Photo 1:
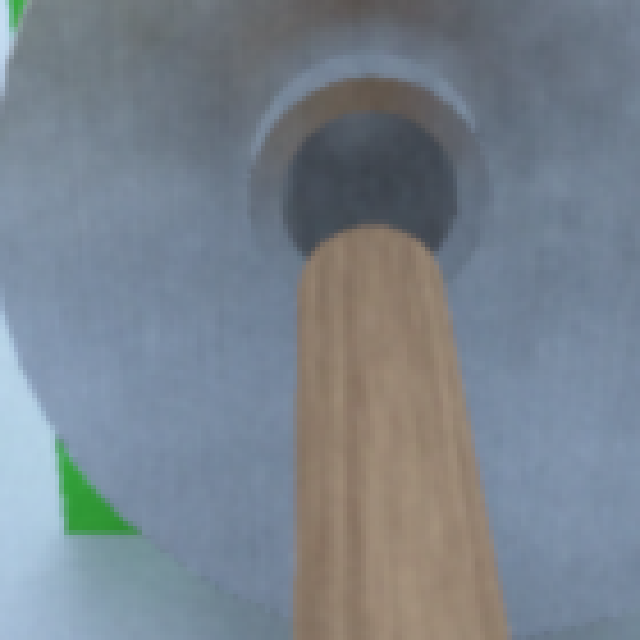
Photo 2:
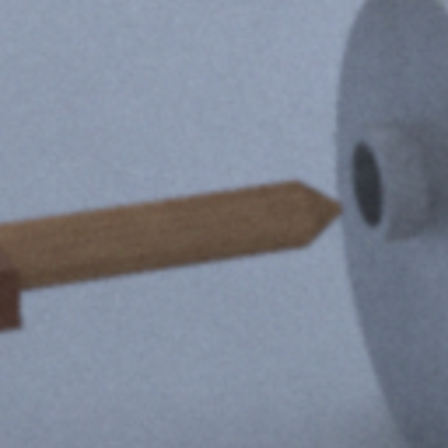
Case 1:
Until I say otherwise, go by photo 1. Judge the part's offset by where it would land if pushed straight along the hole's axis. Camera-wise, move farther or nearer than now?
Nearer

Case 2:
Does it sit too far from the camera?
Yes.

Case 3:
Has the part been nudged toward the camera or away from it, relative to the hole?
Away from it

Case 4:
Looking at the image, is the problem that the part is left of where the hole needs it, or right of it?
It's left of it.
